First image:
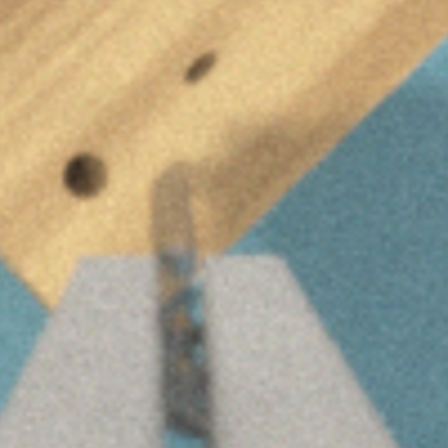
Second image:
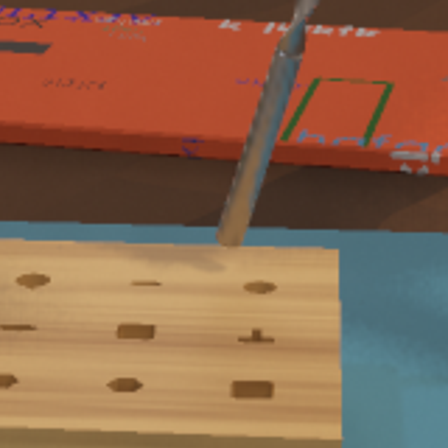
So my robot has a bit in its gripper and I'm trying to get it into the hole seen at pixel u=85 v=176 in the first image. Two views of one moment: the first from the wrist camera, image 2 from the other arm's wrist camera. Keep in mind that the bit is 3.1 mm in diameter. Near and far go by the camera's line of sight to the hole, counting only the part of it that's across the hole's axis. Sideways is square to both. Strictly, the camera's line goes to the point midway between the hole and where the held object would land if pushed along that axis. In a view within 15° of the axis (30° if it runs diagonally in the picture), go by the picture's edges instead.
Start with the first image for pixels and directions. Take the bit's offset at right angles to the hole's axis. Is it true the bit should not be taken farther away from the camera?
Yes
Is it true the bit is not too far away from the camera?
No
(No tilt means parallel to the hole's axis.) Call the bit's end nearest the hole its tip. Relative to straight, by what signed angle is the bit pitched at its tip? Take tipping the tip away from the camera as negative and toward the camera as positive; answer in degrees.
-11°
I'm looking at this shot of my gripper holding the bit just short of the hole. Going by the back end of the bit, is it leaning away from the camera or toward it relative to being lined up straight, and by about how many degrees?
Toward the camera, 11°
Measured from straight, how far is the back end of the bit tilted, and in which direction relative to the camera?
11°, toward the camera
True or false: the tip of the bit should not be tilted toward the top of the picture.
True
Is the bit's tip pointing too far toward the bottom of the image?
No
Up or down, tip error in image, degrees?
Up 12°
